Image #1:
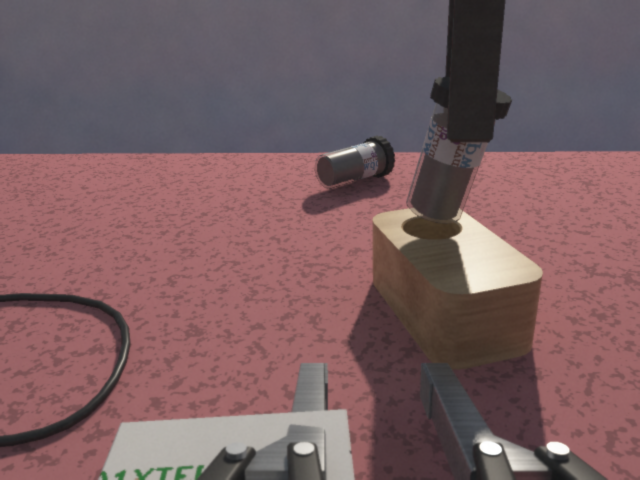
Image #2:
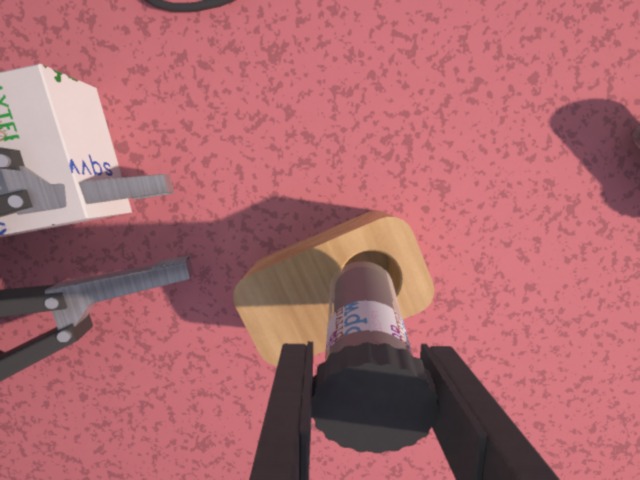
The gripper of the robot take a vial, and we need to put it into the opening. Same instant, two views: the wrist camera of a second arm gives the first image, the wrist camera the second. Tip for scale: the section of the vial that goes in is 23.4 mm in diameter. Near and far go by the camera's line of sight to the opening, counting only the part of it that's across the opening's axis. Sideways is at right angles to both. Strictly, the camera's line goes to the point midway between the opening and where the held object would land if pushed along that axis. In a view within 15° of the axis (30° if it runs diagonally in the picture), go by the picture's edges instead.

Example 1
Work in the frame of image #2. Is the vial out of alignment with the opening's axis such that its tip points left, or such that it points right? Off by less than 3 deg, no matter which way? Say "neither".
Right
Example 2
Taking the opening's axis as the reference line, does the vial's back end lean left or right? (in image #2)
Left
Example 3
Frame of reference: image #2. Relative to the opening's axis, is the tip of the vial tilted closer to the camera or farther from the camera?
Closer
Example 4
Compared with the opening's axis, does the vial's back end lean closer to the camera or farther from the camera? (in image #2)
Farther
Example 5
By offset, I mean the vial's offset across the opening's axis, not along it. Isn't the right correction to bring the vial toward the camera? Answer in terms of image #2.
No
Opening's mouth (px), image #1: (431, 226)
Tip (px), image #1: (432, 210)
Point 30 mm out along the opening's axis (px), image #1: (434, 159)
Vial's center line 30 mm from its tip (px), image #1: (454, 144)
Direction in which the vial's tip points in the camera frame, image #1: [-0.19, 0.84, 0.50]
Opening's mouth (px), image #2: (370, 280)
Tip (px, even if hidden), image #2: (361, 287)
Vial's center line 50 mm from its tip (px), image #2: (372, 404)
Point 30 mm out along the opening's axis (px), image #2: (385, 308)
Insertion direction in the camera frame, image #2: [0.01, -0.17, 0.99]
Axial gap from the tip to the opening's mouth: 9 mm
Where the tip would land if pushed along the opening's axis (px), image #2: (358, 280)
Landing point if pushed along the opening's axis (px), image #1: (431, 231)
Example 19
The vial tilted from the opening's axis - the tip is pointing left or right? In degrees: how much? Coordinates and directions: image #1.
Left, 14 deg
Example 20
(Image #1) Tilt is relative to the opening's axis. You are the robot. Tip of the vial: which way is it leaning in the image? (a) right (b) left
b
